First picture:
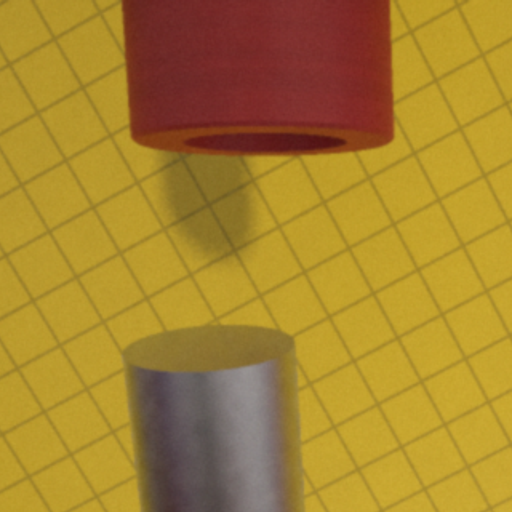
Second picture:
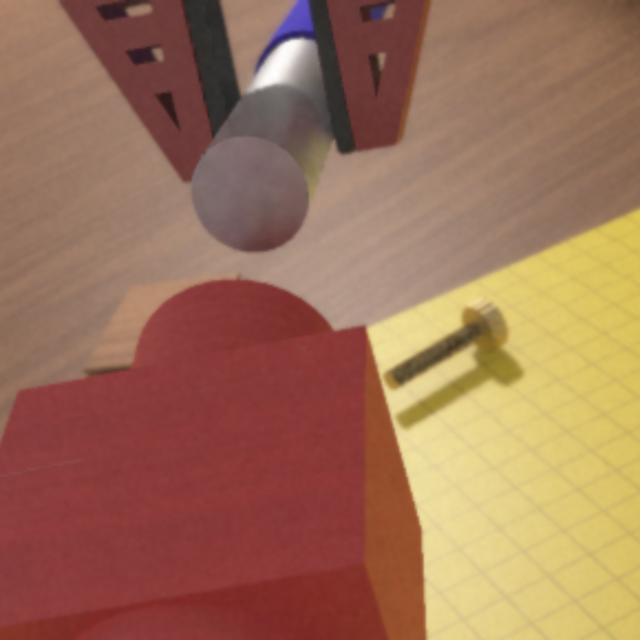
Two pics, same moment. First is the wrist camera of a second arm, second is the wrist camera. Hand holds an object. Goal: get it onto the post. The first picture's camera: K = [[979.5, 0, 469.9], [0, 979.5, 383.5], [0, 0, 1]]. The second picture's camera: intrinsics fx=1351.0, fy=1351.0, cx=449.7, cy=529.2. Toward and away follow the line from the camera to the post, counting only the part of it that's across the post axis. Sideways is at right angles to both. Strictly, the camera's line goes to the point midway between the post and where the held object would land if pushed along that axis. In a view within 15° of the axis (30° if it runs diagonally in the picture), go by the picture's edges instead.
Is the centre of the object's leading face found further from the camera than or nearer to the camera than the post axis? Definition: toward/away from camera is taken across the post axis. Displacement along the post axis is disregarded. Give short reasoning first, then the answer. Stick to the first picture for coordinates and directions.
The first picture: leading end at (266, 143), post at (210, 346)
The second picture: leading end at (242, 368), post at (250, 195)
Let g be the gap along the axis, d the offset away from the first picture's camera, and s the offset to the right in the first picture
s ≈ 4.9 mm
In the first picture it looks 14.9 mm out along the axis: 0.96 g + 0.27 d - 0.01 s = 14.9
In the second picture it looks 6.3 mm across the axis (right is positive): 0.8 d - 0.6 s = 6.3
Solving: g = 12.3 mm, d = 11.5 mm
=> Further
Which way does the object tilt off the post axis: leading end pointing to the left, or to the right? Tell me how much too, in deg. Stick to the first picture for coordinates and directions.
Left, 1°
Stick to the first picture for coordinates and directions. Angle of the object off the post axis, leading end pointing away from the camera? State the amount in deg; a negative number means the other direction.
-11
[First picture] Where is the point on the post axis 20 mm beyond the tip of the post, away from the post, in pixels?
(182, 29)
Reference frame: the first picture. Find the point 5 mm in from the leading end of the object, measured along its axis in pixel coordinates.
(262, 74)
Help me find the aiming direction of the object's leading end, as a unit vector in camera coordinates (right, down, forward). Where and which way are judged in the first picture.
[0.02, 0.99, 0.13]
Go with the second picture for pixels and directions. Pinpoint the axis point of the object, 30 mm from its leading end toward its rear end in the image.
(213, 593)
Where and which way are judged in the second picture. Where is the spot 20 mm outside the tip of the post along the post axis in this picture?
(215, 265)
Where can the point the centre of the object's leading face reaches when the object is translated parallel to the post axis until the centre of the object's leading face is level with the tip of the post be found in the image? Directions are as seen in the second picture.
(260, 320)
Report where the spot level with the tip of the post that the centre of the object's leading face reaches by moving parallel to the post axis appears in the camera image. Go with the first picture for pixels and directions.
(276, 302)
